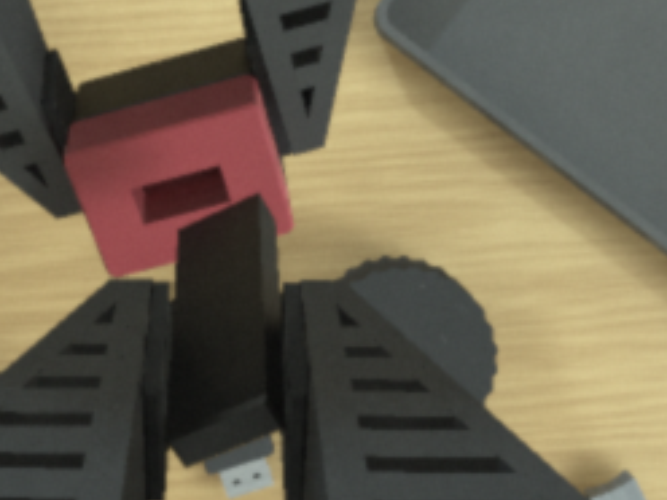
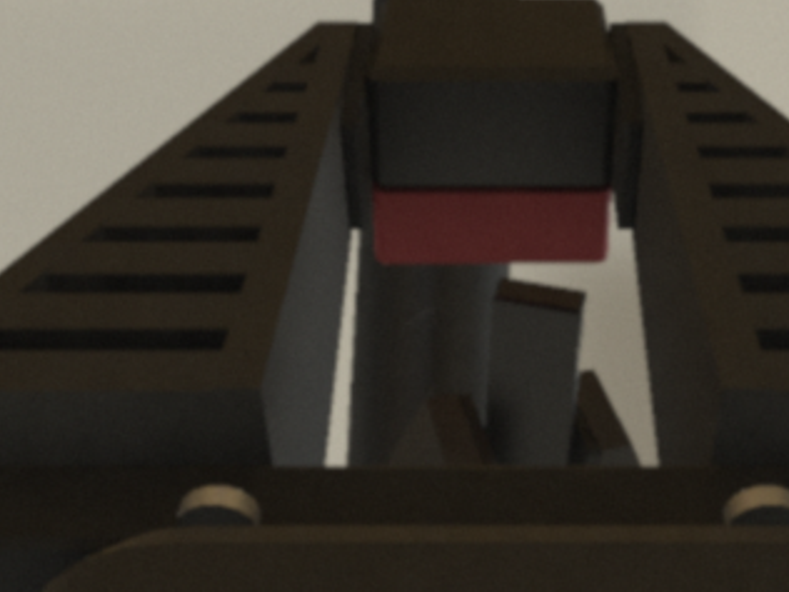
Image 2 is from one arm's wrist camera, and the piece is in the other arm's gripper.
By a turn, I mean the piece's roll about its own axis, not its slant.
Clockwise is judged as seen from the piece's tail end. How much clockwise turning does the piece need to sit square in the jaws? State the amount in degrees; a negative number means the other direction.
29

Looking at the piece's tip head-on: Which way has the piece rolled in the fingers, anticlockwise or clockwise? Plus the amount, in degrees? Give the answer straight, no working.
clockwise, 29°
